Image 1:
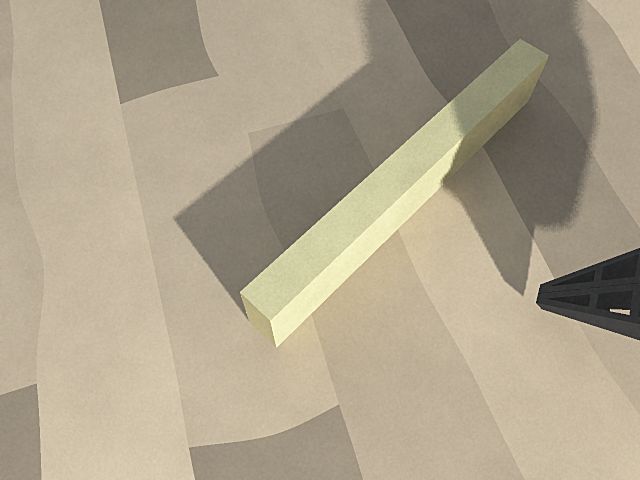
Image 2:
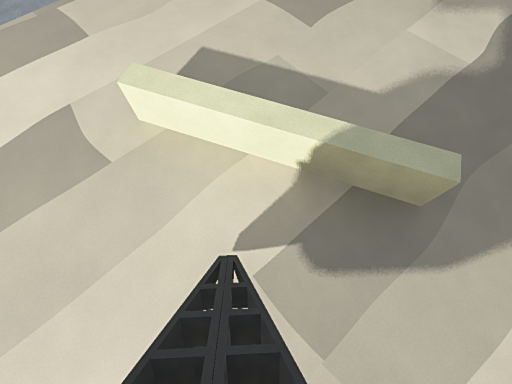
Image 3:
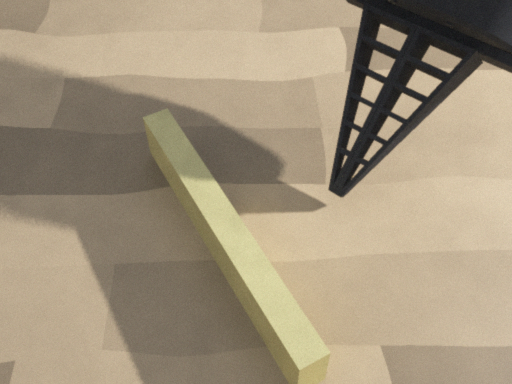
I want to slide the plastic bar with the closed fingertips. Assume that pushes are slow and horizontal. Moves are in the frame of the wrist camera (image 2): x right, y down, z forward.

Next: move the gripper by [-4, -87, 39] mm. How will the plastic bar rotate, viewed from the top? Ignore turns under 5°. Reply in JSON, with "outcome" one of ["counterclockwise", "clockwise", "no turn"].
{"outcome": "clockwise"}

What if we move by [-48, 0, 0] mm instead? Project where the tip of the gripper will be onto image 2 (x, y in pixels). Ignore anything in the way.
[128, 259]
